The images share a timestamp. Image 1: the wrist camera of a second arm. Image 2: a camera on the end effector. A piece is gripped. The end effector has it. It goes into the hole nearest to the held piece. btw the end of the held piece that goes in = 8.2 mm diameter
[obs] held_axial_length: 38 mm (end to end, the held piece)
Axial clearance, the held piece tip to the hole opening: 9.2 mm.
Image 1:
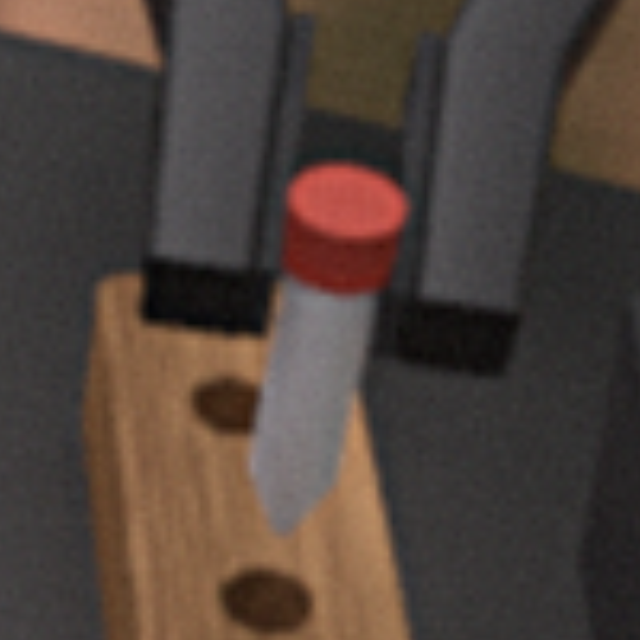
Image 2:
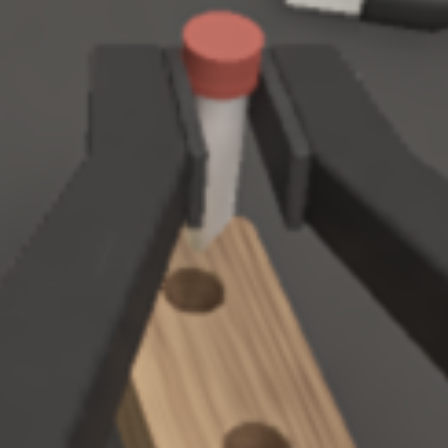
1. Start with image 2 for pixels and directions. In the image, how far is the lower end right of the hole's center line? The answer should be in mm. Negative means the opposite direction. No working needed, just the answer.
0.0
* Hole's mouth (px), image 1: (267, 599)
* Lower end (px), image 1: (281, 528)
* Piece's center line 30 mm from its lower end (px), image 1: (332, 275)
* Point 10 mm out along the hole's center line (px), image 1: (282, 522)
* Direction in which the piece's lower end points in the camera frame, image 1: [-0.09, 0.72, 0.69]
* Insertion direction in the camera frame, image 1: [-0.08, 0.72, 0.69]
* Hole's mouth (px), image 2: (193, 289)
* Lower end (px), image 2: (198, 246)
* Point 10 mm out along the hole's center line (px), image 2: (199, 242)
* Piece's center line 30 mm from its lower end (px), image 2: (217, 85)
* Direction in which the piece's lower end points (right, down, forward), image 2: [0.00, 0.77, 0.64]
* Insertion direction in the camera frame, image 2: [0.00, 0.77, 0.64]
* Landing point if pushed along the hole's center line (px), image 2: (193, 289)
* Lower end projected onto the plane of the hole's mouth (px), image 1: (267, 599)
